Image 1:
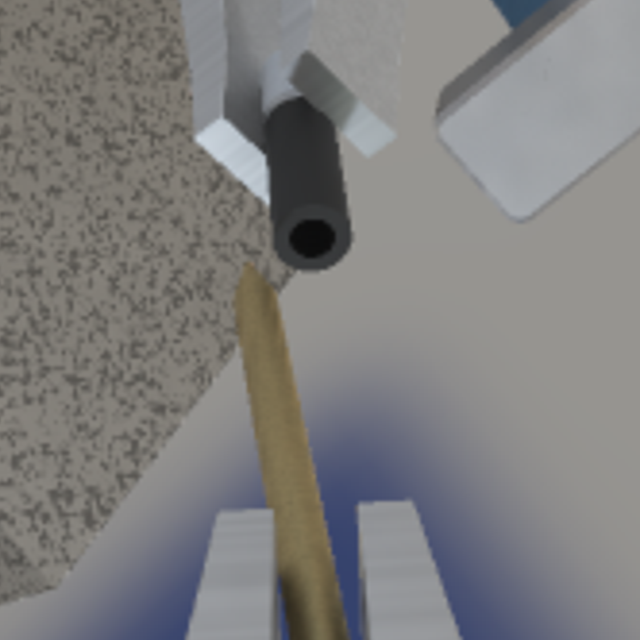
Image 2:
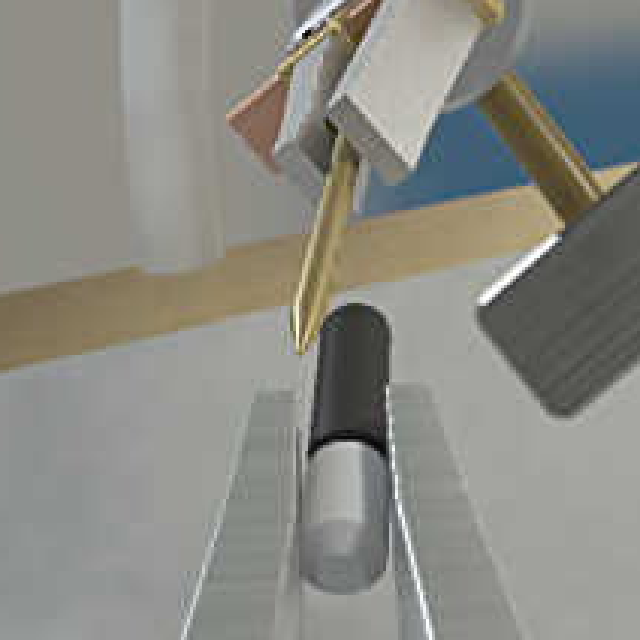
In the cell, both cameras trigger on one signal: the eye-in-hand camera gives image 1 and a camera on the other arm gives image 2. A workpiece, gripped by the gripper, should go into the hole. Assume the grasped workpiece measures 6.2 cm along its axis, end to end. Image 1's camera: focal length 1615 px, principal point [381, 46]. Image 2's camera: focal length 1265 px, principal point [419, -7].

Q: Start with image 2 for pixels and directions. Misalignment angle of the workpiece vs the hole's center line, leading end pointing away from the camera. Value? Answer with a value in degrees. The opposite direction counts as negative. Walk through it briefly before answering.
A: Leading end at [299, 353]
50 mm back along its center line: [347, 153]
If it were straight, that would be at [324, 166]
The difference has a component of 14.8 px nearer to the camera
At about 6.04 px/mm, that's 14.8 / 6.04 = 2.5 mm
Its rear end leans asin(2.5 / 50) = 3° that way, so its leading end points further from the camera
Final answer: 3
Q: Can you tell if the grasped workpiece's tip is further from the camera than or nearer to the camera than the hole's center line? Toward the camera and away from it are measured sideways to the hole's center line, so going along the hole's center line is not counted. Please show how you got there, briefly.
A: Image 2: leading end at [299, 353], hole at [356, 334]
Image 1: leading end at [248, 263], hole at [312, 238]
Let g be the gap along the axis, d the offset away from image 2's camera, and s the offset to the right in image 2
s ≈ -6.1 mm
In image 2 it looks -2.3 mm out along the axis: 0.54 g - 0.84 d - 0.03 s = -2.3
In image 1 it looks -6.7 mm across the axis (right is positive): -0.69 d + 0.73 s = -6.7
Solving: g = 0.5 mm, d = 3.3 mm
Final answer: Further
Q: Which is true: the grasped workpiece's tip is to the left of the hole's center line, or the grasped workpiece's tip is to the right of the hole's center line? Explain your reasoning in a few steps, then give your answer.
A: Leading end at [299, 353], hole at [356, 334]
Gap along the axis ≈ 0.3 mm
Pushed straight in, it lands at [299, 354]
Its miss has a component of 54.5 px to the left
Scale that way ≈ 8.87 px/mm
Offset = 54.5 / 8.87 = 6.1 mm
Final answer: Left
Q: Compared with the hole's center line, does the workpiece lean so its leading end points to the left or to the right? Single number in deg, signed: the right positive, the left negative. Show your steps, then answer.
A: Leading end at [299, 353]
50 mm back along its center line: [347, 153]
If it were straight, that would be at [324, 166]
The difference has a component of 21.2 px to the right
At about 6.64 px/mm, that's 21.2 / 6.64 = 3.2 mm
Its rear end leans asin(3.2 / 50) = 4° that way, so its leading end points to the left
Final answer: -4
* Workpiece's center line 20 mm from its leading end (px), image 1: [271, 387]
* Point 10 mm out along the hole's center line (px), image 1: [318, 297]
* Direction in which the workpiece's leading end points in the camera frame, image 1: [-0.18, -0.43, 0.88]
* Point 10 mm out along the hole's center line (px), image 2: [358, 289]
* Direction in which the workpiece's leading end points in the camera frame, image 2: [-0.06, 0.33, -0.94]
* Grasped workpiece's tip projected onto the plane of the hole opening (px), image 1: [248, 261]
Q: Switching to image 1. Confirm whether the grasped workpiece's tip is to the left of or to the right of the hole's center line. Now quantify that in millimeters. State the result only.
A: Left, 6.6 mm
